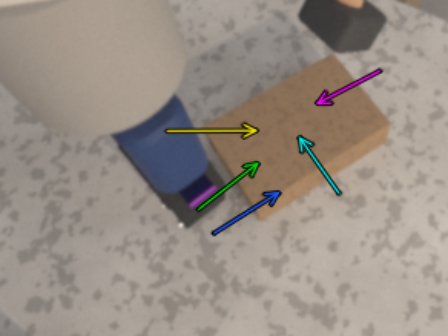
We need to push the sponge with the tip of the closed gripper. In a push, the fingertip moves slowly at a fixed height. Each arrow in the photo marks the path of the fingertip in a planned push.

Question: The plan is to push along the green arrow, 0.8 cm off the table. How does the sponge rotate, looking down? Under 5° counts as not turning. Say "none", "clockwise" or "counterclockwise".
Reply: none
